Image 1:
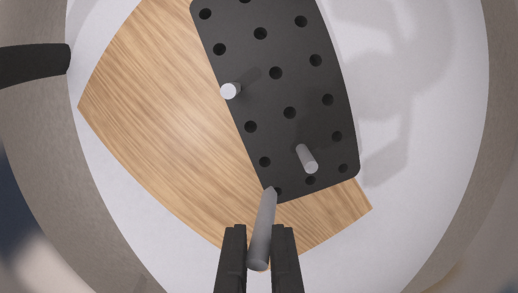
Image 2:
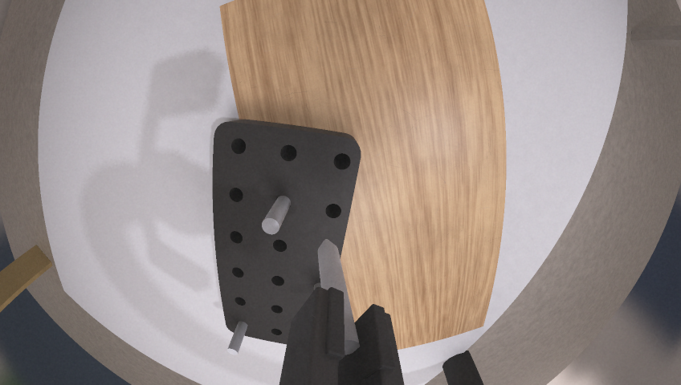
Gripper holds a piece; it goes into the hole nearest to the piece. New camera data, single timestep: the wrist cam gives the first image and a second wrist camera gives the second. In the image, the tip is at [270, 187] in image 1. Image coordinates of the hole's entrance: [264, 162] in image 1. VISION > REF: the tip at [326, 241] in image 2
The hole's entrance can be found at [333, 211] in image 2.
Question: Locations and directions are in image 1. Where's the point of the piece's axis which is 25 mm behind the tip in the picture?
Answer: [267, 209]
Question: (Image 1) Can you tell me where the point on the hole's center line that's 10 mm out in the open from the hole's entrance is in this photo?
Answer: [265, 166]
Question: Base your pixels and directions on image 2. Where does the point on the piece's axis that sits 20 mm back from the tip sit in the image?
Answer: [329, 264]
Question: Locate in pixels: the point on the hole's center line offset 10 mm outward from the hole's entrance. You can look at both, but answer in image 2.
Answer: [333, 217]
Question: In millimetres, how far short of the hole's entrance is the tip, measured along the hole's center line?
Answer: 44.0 mm
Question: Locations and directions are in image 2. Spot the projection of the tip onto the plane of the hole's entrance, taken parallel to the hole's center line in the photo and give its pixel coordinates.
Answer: [329, 209]
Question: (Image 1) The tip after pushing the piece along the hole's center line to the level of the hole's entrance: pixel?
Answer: [268, 161]
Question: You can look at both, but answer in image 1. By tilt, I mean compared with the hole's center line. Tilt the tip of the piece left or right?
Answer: Left
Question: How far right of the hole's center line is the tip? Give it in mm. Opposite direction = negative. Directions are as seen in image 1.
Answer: 3.3
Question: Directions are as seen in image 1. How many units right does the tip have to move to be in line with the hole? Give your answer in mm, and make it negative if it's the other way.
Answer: -3.3
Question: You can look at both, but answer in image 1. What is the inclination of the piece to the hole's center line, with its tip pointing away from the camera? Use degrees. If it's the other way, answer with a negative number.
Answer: 1
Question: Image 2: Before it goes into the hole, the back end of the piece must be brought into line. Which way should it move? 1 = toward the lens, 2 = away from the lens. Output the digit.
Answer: 1
